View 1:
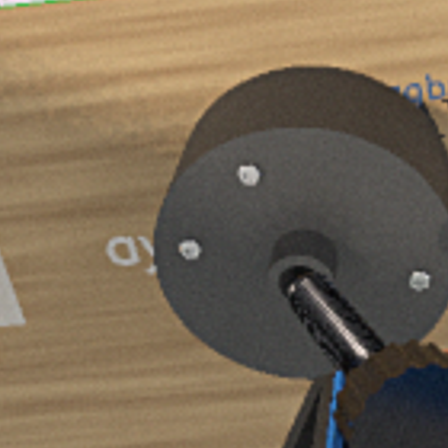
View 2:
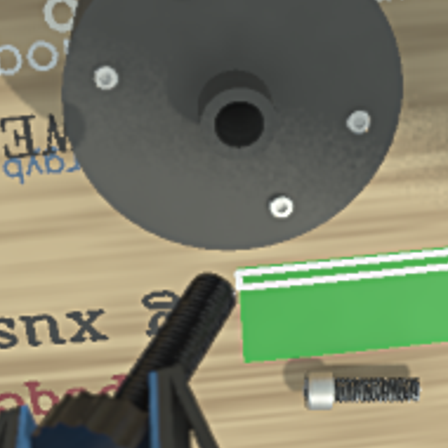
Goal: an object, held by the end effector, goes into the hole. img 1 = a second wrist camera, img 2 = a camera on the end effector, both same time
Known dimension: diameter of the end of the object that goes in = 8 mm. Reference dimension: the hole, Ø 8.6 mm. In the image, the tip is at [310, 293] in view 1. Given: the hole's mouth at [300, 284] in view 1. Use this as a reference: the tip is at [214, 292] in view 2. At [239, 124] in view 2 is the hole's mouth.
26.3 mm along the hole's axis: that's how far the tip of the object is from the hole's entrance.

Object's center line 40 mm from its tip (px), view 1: [412, 422]
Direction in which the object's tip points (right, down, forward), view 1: [-0.41, -0.31, 0.85]
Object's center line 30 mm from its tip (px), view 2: [130, 420]
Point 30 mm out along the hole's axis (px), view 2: [256, 202]
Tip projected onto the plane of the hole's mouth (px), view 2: [205, 215]
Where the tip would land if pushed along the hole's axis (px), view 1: [323, 207]
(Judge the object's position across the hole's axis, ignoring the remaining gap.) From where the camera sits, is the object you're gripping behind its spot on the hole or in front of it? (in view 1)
In front
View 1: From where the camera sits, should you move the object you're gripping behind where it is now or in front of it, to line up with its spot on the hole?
Behind
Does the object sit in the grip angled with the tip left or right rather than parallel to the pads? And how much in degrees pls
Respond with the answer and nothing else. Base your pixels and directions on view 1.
Left, 26°
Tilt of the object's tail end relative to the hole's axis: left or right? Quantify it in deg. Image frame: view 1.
Right, 23°
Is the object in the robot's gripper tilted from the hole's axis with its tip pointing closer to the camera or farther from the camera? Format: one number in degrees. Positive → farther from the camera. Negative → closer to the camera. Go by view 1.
+14
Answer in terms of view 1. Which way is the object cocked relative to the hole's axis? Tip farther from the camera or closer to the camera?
Farther
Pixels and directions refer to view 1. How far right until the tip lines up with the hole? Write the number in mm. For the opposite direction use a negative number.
-2
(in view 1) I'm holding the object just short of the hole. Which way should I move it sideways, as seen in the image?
Left.
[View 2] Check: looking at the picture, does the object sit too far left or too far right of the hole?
Too far left
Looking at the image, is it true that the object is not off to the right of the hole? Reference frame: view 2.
Yes
